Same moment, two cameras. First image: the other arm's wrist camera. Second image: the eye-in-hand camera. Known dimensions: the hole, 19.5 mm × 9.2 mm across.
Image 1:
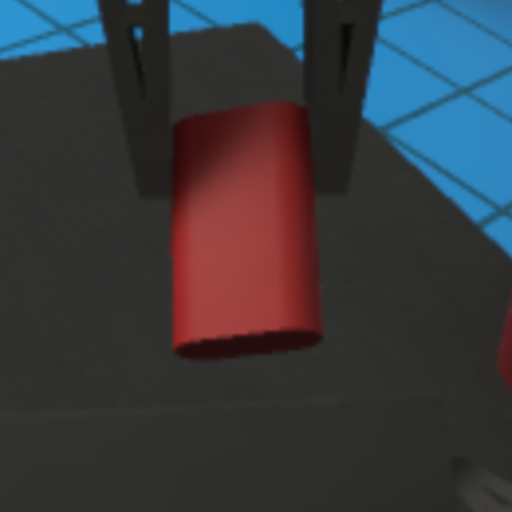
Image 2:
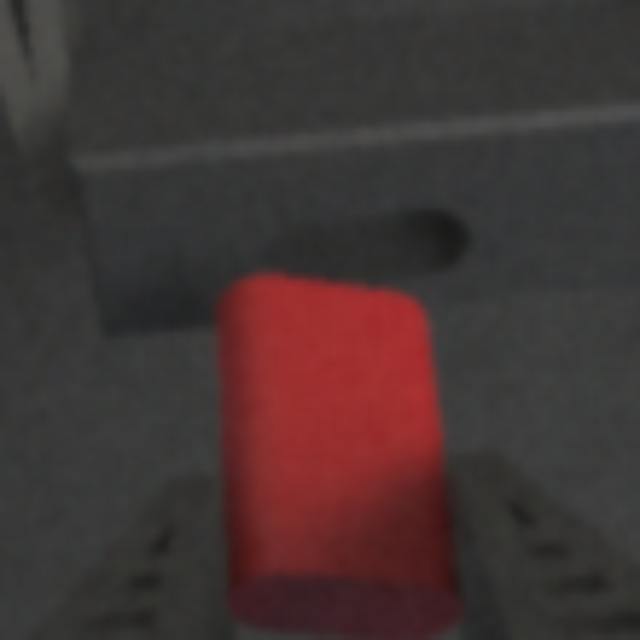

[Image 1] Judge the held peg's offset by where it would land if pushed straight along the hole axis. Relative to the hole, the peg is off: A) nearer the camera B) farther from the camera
A
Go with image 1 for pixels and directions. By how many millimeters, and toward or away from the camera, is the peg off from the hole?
2.7 mm toward the camera.
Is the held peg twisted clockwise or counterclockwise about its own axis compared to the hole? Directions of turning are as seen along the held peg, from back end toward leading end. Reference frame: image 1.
Clockwise
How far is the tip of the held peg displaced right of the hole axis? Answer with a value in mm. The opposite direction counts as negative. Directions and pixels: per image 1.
5.1
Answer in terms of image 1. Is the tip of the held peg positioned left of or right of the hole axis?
Right
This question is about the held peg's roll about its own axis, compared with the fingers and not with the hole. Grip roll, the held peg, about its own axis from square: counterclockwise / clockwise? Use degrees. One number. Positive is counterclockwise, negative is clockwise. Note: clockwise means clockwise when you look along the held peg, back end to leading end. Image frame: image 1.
-18
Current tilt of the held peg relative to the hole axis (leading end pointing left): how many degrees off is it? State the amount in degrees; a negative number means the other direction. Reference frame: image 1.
2
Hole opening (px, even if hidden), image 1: (211, 435)
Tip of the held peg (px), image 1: (247, 345)
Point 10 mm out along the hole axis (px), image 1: (207, 357)
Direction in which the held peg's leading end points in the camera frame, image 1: [0.03, 0.94, -0.34]
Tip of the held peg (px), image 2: (322, 317)
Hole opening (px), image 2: (367, 248)
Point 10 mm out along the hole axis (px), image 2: (379, 329)
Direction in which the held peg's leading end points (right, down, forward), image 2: [-0.07, -0.70, 0.71]
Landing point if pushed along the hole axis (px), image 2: (312, 233)
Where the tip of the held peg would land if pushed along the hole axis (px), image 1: (253, 426)
